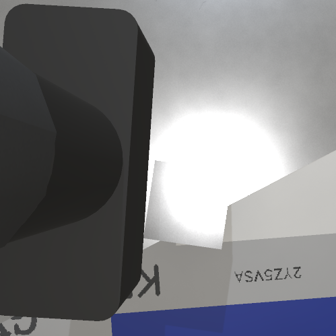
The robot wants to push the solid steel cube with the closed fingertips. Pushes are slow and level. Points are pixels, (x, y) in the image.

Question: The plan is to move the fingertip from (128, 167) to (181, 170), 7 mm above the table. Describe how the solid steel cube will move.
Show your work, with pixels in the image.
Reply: In the image, it goes mostly right.
The center of mass is at (190, 202).
The push's line passes above the center of mass.
Pushing right, above the center of mass, turns it clockwise.
Answer: It slides, and turns clockwise by about 20° (seen from above).
